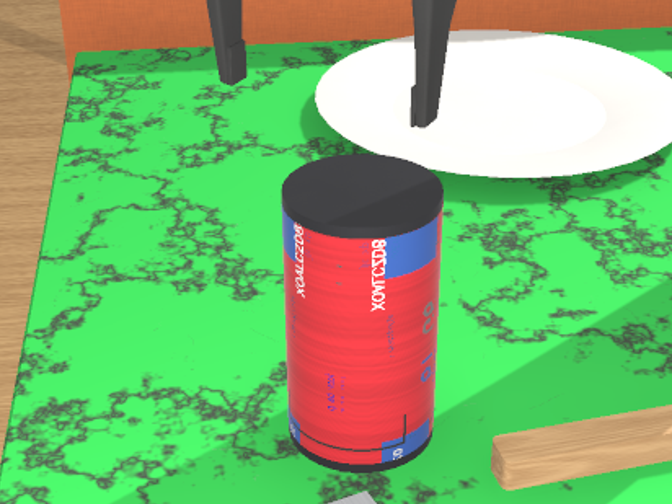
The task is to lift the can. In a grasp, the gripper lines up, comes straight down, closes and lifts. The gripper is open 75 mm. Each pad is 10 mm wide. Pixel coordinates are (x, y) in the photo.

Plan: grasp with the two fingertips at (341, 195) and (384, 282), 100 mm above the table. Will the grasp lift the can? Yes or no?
Yes
